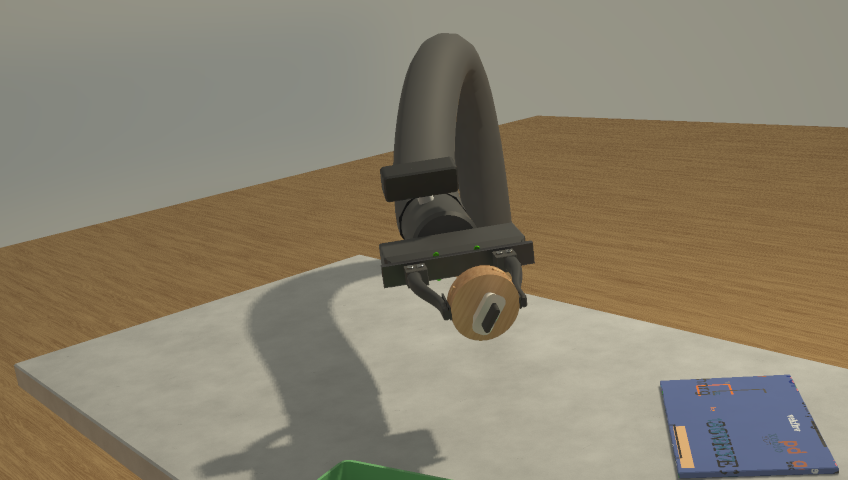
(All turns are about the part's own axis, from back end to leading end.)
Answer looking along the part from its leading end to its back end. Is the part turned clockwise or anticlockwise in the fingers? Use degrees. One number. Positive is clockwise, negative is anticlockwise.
+32
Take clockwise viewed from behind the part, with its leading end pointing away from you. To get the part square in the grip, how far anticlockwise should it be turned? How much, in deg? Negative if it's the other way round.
-32
